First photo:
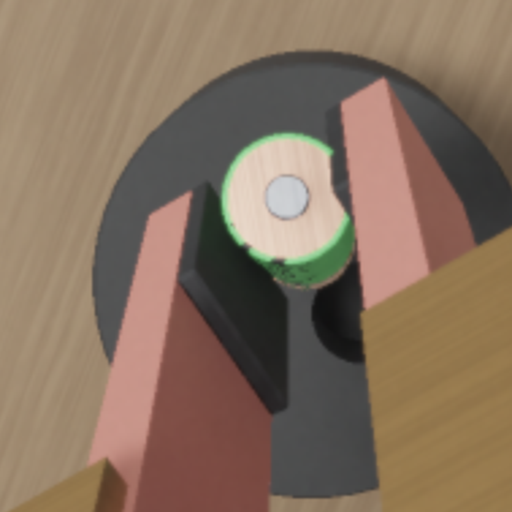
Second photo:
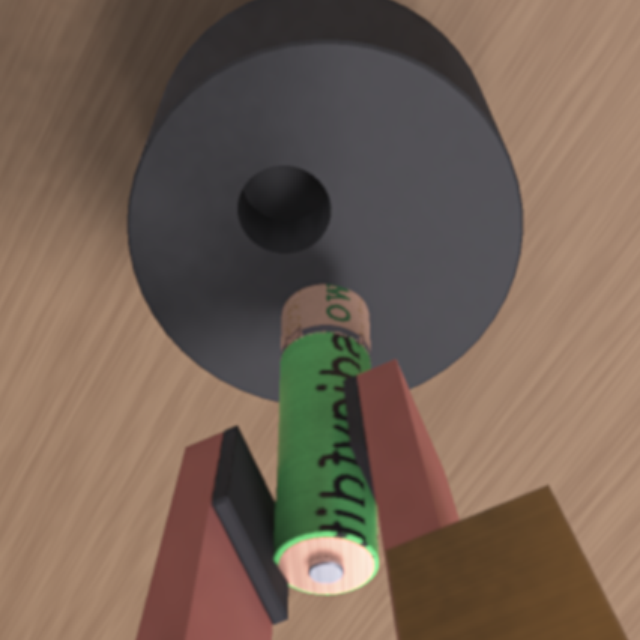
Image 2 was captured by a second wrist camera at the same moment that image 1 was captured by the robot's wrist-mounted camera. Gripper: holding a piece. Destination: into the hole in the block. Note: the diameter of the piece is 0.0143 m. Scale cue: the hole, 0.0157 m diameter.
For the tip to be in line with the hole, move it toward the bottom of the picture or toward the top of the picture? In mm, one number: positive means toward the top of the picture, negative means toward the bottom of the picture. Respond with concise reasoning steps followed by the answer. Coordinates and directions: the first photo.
Tip at (305,239), hole at (363,313)
Gap along the axis ≈ 10.6 mm
Pushed straight in, it lands at (306,226)
Its miss has a component of 86.5 px toward the top of the picture
Scale that way ≈ 6.55 px/mm
Offset = 86.5 / 6.55 = 13.2 mm
Answer: -13.2
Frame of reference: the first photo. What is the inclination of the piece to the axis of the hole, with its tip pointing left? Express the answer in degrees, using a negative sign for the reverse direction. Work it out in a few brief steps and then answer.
Tip at (305,239)
50 mm back along its center line: (287,198)
If it were straight, that would be at (300,322)
The difference has a component of 12.7 px left
At about 9.21 px/mm, that's 12.7 / 9.21 = 1.4 mm
Its back end leans asin(1.4 / 50) = 2° that way, so its tip points right
Answer: -2
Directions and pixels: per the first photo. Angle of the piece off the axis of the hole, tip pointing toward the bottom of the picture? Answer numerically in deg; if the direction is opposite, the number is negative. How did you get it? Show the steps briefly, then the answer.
Tip at (305,239)
50 mm back along its center line: (287,198)
If it were straight, that would be at (300,322)
The difference has a component of 121.5 px toward the top of the picture
At about 9.13 px/mm, that's 121.5 / 9.13 = 13.3 mm
Its back end leans asin(13.3 / 50) = 15° that way, so its tip points toward the bottom of the picture
Answer: 15
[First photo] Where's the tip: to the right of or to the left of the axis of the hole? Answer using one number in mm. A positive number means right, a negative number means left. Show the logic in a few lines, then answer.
Tip at (305,239), hole at (363,313)
Gap along the axis ≈ 10.6 mm
Pushed straight in, it lands at (306,226)
Its miss has a component of 56.9 px left
Scale that way ≈ 6.61 px/mm
Offset = 56.9 / 6.61 = 8.6 mm
Answer: -8.6
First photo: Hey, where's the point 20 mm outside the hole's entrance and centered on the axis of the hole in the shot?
(367,346)
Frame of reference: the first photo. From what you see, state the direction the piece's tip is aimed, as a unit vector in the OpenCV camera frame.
[0.02, 0.18, 0.98]
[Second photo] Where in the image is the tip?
(325,315)
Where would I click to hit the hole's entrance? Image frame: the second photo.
(284,210)
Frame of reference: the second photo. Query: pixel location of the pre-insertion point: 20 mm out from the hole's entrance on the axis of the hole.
(282,260)
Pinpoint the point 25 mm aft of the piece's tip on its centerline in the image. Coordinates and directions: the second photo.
(325,428)
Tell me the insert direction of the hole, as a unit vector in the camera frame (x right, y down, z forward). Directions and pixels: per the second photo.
[-0.02, -0.50, 0.86]
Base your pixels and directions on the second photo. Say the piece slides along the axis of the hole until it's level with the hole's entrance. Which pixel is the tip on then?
(324,287)
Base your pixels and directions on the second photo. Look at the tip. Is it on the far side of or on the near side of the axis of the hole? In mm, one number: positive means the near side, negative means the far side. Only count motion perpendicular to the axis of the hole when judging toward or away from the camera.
-14.2
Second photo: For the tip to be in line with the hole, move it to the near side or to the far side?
Near side
